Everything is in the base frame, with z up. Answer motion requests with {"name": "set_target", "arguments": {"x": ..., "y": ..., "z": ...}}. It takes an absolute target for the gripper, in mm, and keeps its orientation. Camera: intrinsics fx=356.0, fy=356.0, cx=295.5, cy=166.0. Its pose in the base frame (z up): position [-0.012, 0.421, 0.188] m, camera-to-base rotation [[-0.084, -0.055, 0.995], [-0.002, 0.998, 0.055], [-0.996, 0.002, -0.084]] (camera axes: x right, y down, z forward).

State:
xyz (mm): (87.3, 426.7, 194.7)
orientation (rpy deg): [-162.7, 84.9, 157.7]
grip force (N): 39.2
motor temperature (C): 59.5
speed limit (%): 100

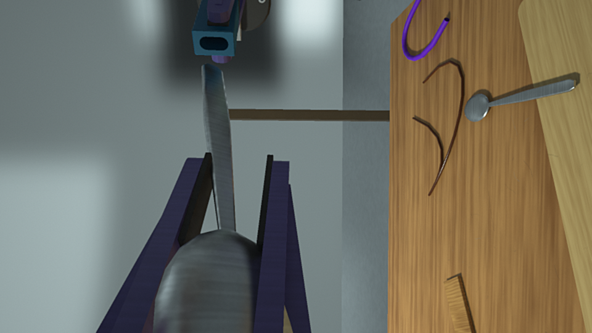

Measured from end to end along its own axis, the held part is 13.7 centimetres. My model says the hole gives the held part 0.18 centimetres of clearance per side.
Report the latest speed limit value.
100%
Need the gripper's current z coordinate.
194.7 mm
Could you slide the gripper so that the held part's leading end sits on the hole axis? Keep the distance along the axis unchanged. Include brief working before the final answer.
Now at (87.3, 426.7, 194.7)
Move by (-2.8, -3.1, 0.0)
x: 87.3 - 2.8 = 84.5
y: 426.7 - 3.1 = 423.6
z: 194.7 + 0.0 = 194.7
So: {"name": "set_target", "arguments": {"x": 84.5, "y": 423.6, "z": 194.7}}
